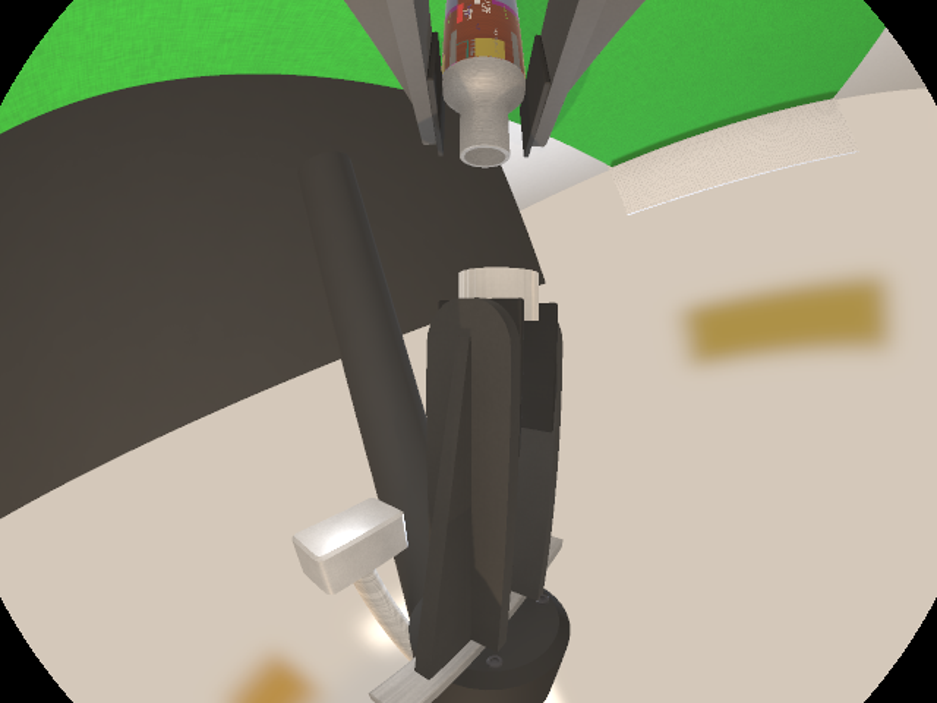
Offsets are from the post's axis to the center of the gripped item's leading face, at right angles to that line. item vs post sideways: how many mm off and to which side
3 mm, right
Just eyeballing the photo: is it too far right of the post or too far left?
It's too far right.
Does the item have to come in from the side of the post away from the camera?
No
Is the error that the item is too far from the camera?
No
